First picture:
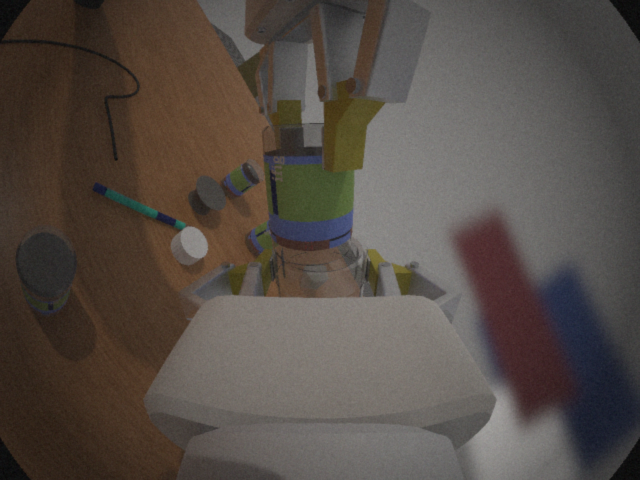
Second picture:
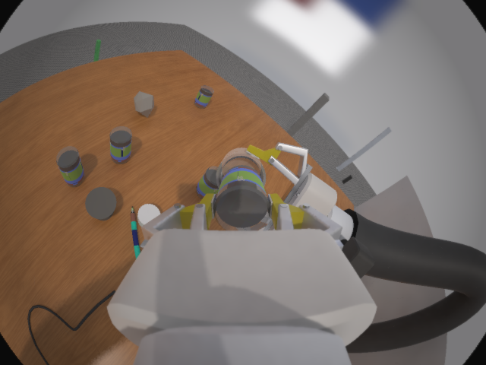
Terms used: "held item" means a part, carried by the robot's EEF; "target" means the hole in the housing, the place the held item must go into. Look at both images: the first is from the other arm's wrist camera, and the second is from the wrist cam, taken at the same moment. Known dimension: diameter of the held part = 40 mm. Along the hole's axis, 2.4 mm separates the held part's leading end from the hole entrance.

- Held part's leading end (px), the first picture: x=312, y=246
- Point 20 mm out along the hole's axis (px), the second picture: x=240, y=184
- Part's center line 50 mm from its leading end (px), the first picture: x=308, y=145
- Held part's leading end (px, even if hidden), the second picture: x=241, y=184
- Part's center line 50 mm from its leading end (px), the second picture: x=241, y=207
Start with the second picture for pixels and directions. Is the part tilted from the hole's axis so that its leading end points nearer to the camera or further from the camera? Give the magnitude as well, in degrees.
Nearer, 1°
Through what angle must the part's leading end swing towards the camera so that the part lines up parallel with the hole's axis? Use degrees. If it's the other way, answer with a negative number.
-1
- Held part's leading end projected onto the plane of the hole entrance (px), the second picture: x=241, y=183
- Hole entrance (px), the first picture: x=320, y=247
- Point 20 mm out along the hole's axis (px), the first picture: x=320, y=211
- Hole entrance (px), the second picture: x=240, y=178
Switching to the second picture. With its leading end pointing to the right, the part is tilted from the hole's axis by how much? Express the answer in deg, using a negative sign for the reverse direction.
-1
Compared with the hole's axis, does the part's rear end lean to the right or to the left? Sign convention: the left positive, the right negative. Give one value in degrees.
-1
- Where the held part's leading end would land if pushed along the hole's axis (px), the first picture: x=312, y=250
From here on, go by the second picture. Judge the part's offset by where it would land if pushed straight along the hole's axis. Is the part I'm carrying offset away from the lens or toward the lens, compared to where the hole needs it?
It's offset away from the lens.
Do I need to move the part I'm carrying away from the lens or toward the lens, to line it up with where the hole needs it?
I need to move it toward the lens.
